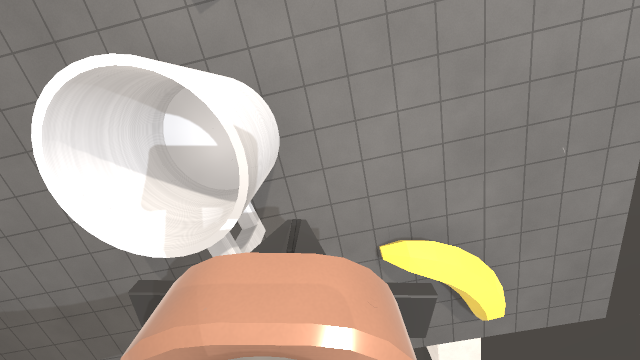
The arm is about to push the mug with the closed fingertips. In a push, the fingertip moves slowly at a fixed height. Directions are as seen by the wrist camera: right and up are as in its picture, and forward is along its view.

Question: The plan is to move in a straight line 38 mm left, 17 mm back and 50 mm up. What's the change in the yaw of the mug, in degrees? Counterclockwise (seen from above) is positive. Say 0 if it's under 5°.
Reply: 44

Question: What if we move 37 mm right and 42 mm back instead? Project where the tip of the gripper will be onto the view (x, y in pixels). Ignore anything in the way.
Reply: (393, 256)

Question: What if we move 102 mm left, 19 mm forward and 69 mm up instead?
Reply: (129, 107)
